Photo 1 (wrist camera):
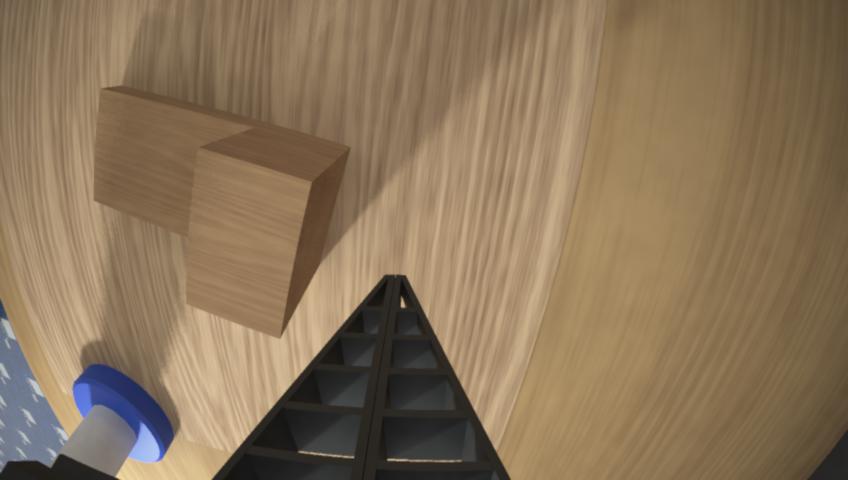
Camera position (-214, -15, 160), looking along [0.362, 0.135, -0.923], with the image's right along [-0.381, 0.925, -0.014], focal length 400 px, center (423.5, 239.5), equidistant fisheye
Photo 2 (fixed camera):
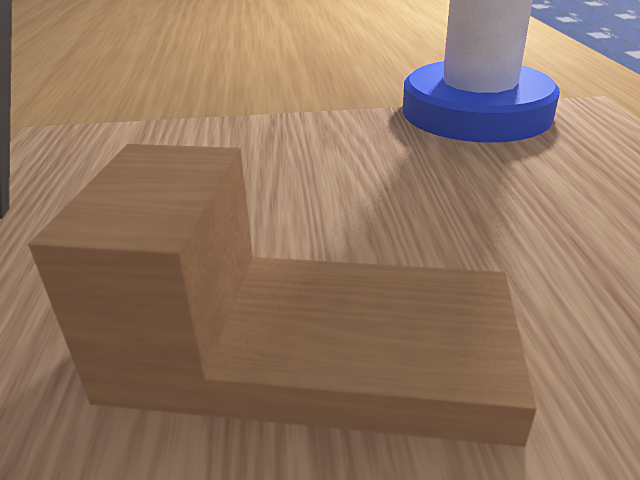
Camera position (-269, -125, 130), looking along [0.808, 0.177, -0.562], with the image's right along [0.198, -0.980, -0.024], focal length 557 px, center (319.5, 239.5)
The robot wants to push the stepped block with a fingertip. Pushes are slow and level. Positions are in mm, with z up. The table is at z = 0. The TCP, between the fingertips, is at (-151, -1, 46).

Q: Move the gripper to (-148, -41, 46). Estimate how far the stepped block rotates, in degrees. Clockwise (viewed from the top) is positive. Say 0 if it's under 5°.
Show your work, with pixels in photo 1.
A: The push goes from (395, 283) to (278, 247).
In photo 1, it goes mostly left.
The center of mass is at (225, 194). Projected to the push's height, it's at (192, 216).
The push's line passes through the center of mass.
Pushing left, through the center of mass, slides it with almost no turn.
Answer: 0
